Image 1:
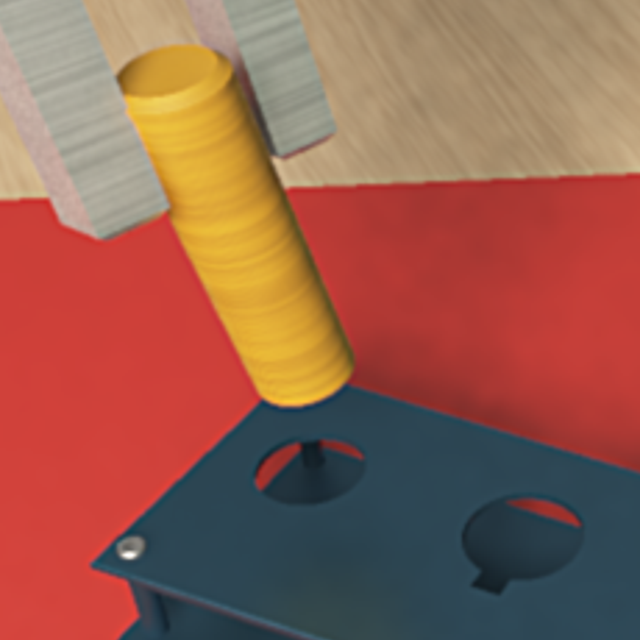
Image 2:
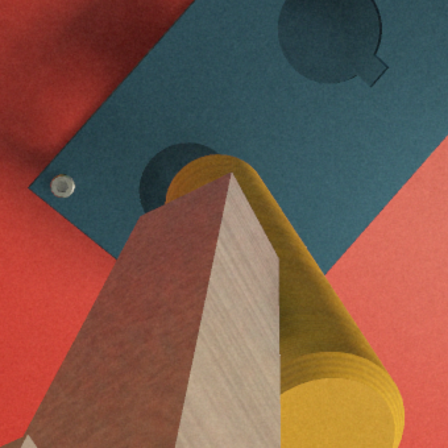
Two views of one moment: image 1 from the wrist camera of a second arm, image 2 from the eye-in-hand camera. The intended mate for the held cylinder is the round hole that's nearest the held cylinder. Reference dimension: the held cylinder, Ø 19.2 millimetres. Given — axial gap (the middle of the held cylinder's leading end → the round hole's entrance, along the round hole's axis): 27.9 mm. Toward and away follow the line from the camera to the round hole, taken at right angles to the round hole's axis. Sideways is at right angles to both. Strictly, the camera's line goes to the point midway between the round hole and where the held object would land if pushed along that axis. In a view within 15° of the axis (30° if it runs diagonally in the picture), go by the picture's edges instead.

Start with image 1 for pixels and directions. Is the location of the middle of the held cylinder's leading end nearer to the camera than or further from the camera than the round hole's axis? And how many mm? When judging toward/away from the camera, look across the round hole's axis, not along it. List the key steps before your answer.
Tip at [308, 375], round hole at [311, 468]
Gap along the axis ≈ 27.9 mm
Pushed straight in, it lands at [325, 476]
Its miss has a component of 10.6 px nearer to the camera
Scale that way ≈ 3.18 px/mm
Offset = 10.6 / 3.18 = 3.3 mm
So: 3.3 mm nearer
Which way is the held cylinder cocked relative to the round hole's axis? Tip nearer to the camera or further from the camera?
further
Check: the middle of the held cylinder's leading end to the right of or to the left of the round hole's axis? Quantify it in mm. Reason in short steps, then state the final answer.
Tip at [308, 375], round hole at [311, 468]
Gap along the axis ≈ 27.9 mm
Pushed straight in, it lands at [325, 476]
Its miss has a component of 12.4 px to the right
Scale that way ≈ 5.06 px/mm
Offset = 12.4 / 5.06 = 2.5 mm
So: 2.5 mm right
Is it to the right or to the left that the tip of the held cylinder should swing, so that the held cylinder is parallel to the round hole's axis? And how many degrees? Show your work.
Tip at [308, 375]
50 mm back along its center line: [215, 176]
If it were straight, that would be at [272, 157]
The difference has a component of 59.0 px to the left
At about 6.24 px/mm, that's 59.0 / 6.24 = 9.5 mm
Its back end leans asin(9.5 / 50) = 11° that way, so its tip points to the right
So: 11 degrees left
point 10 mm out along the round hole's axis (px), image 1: [305, 433]
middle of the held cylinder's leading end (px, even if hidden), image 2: [215, 199]
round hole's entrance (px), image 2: [188, 190]
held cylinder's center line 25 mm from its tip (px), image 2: [238, 253]
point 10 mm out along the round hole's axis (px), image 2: [191, 197]
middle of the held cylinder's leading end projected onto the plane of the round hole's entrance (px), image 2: [202, 180]
